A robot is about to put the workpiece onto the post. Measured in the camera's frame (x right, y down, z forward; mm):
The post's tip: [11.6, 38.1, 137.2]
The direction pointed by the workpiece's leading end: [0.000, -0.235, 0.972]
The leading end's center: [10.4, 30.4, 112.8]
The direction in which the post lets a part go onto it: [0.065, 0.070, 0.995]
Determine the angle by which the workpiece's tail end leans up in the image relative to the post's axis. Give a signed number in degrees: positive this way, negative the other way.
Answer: -18
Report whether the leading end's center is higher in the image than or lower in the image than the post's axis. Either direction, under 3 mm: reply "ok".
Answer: Higher
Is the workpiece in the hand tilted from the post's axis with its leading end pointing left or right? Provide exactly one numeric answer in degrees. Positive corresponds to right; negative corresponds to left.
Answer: -4
